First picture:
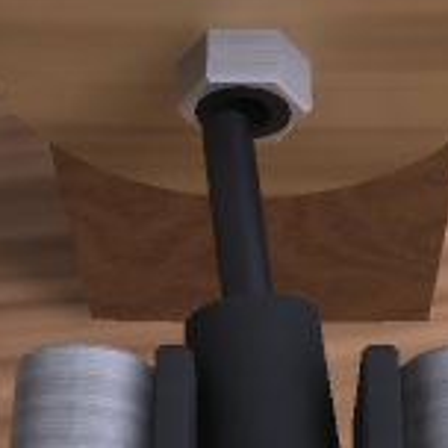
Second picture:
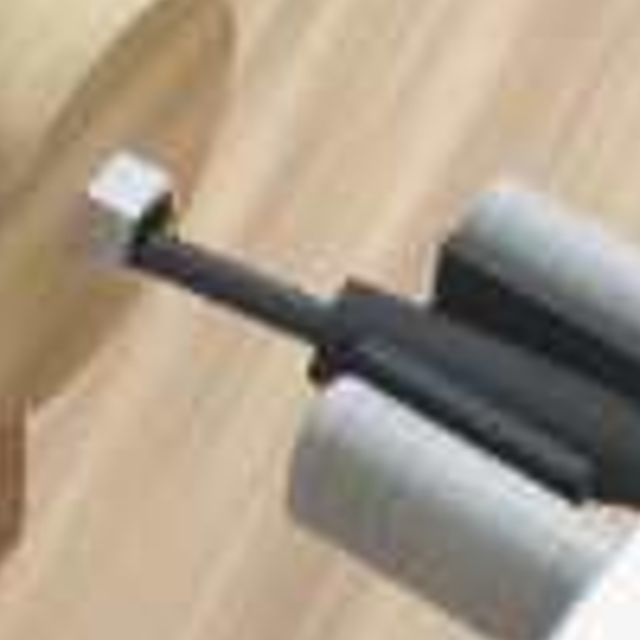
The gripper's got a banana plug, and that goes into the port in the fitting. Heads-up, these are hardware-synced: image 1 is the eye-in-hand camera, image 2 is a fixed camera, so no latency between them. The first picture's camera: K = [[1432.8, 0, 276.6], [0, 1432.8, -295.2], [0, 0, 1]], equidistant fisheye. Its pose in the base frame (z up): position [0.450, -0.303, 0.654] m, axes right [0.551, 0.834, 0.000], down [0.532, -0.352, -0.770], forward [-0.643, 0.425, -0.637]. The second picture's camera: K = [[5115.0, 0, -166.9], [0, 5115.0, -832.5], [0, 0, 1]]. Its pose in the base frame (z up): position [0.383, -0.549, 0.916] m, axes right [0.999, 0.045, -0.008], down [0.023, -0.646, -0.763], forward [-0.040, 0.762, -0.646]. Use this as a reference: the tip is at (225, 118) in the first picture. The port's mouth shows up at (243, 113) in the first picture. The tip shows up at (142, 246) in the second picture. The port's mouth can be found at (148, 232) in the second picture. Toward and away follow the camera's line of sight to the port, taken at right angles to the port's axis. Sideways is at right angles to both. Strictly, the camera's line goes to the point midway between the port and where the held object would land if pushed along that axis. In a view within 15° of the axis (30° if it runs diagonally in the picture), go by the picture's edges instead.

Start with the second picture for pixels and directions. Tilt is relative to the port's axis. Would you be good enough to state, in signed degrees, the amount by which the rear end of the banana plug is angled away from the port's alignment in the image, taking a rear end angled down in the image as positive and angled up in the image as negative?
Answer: -5.4°
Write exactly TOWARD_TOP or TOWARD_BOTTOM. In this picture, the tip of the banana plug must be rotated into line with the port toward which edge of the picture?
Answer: TOWARD_TOP
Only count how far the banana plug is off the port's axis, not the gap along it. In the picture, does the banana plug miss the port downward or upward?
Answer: It misses downward in the picture.
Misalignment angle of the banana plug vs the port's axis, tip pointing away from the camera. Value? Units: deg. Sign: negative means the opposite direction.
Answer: -4.6
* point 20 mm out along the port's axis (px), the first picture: (239, 342)
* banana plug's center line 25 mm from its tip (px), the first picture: (263, 410)
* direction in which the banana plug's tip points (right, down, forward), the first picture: [-0.12, -0.64, 0.76]
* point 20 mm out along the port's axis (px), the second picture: (345, 342)
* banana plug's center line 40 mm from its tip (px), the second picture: (571, 435)
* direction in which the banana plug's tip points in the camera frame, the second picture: [-0.87, -0.32, 0.37]
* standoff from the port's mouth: 0 mm
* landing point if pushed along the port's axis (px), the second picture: (139, 244)
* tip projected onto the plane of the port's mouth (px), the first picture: (225, 115)
